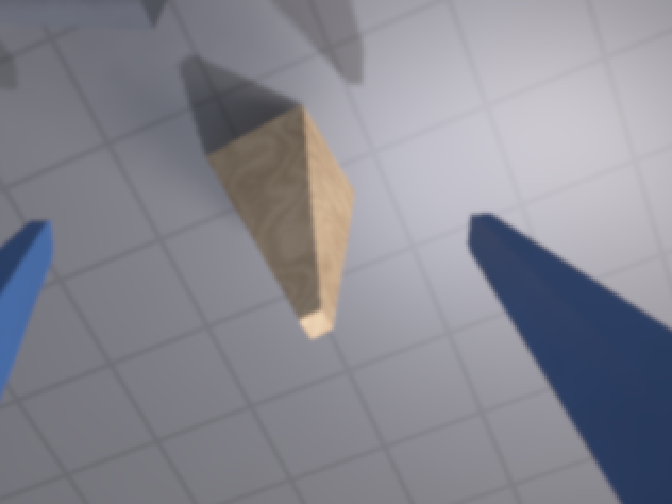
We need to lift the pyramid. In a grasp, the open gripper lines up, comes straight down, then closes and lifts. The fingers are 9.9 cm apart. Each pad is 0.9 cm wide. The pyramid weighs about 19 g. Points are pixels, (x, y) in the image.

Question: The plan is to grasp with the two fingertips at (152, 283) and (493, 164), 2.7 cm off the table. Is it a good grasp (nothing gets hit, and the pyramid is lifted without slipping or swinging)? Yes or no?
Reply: Yes
